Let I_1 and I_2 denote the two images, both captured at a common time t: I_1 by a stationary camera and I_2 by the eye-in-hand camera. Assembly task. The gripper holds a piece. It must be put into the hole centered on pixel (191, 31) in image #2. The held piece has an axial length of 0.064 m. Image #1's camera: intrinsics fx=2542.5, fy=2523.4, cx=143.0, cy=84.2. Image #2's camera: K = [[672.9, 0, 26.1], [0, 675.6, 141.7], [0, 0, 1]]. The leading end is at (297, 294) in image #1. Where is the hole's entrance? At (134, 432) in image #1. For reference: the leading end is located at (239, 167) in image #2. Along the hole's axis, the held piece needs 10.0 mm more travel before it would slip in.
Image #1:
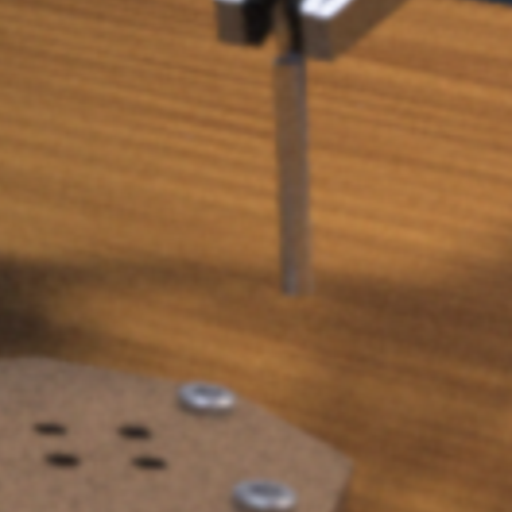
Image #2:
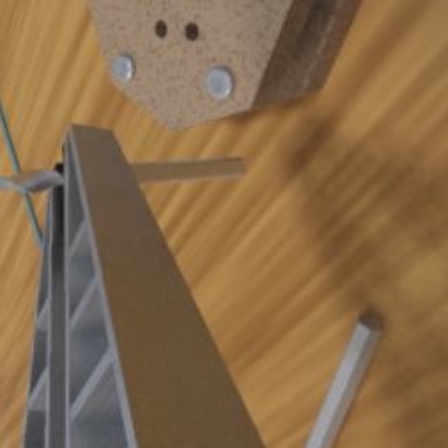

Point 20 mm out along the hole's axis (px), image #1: (154, 254)
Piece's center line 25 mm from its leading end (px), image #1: (290, 89)
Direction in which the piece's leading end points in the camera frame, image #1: [0.05, 0.96, 0.27]
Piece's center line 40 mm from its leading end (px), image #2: (55, 180)
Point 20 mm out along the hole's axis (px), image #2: (116, 44)
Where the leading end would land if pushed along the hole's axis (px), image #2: (275, 155)
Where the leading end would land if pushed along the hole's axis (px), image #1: (287, 375)
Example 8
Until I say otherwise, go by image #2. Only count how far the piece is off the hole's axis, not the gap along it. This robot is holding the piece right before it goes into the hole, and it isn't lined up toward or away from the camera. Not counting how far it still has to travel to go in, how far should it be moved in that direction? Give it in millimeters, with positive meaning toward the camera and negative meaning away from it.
-14 mm
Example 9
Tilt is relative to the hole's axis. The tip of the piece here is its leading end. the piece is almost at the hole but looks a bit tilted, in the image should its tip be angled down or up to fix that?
its tip should be angled up.
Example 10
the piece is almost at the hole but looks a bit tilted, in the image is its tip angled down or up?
its tip is angled down.
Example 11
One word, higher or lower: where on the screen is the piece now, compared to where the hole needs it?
lower
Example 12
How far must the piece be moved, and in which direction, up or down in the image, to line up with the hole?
28 mm up
